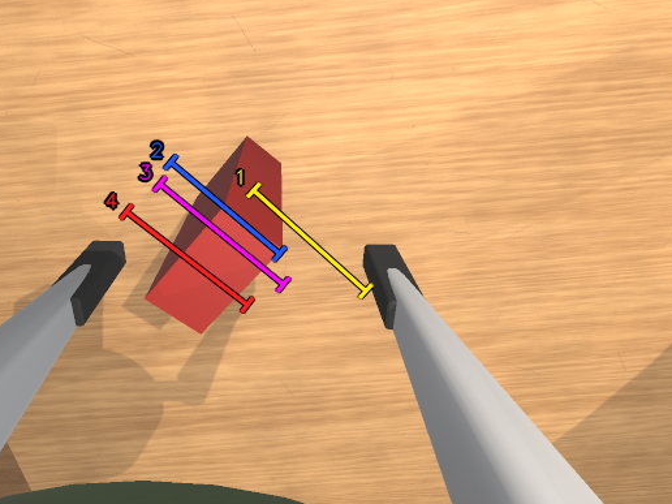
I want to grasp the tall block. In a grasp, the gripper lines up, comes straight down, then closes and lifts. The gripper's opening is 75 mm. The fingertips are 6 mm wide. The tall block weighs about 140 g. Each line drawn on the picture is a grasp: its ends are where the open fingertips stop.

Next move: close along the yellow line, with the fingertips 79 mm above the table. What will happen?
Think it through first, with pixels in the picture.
Open fingertips: (253, 190) and (365, 291)
Way in: a finger hits the tall block at (223, 208).
Answer: A finger hits the tall block on the way in.
